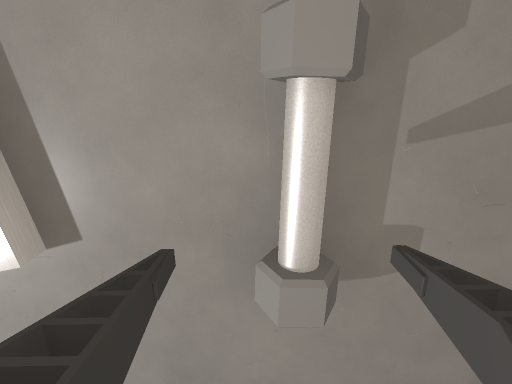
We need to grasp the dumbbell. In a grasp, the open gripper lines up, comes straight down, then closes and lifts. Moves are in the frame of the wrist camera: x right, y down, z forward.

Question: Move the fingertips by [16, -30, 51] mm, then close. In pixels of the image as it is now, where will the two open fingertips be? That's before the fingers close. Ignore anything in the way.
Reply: [230, 181] and [376, 178]

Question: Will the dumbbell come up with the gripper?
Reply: Yes
